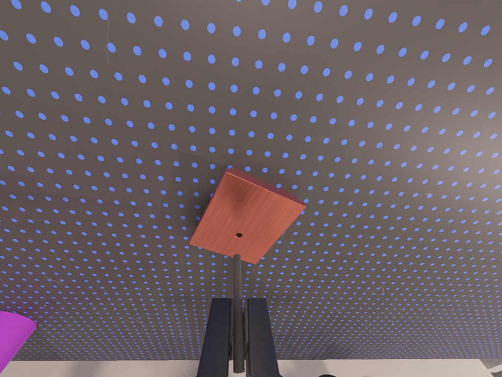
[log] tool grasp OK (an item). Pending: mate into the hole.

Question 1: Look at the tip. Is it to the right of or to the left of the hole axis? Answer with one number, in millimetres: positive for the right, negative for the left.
-1.0
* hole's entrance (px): [238, 235]
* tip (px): [237, 256]
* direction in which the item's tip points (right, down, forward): [-0.06, -0.53, 0.84]
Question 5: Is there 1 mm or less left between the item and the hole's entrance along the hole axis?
no
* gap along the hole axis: 18.0 mm
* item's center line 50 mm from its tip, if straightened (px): [234, 365]
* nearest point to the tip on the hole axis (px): [238, 257]
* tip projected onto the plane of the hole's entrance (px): [237, 234]
